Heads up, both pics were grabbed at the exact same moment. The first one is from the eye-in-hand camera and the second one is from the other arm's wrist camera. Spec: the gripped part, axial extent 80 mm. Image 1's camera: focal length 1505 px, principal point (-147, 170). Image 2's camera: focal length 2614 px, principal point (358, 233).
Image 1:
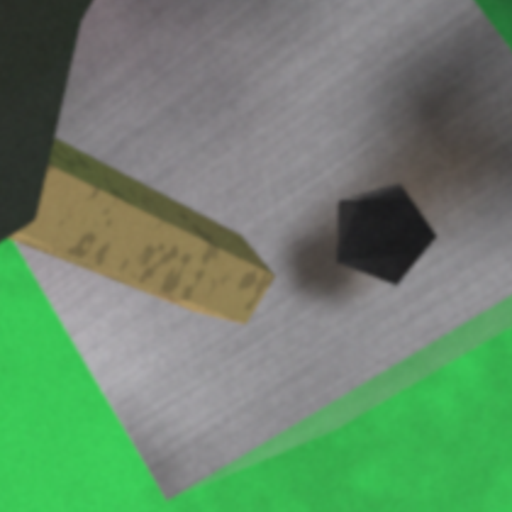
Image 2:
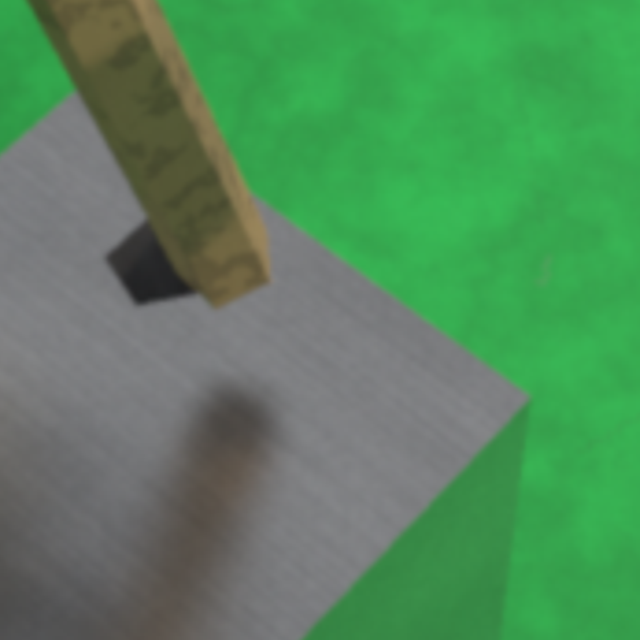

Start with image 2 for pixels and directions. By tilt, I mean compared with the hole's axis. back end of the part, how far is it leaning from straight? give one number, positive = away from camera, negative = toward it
-3°

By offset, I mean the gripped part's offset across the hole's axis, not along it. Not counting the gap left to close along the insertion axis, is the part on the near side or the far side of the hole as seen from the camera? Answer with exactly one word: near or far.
near

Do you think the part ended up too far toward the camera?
Yes

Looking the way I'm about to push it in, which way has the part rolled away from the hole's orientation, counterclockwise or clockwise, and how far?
Counterclockwise, 9°.

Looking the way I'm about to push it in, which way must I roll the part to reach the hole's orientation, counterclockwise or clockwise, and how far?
Clockwise, 9°.

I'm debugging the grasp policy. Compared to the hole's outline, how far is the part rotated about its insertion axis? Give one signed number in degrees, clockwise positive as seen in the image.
-9°

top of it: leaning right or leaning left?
left

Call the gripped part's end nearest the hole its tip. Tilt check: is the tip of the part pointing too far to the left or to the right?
right

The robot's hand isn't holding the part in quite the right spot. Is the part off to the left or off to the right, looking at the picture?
It's off to the right.

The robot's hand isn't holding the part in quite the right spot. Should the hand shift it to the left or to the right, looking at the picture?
It should shift it to the left.
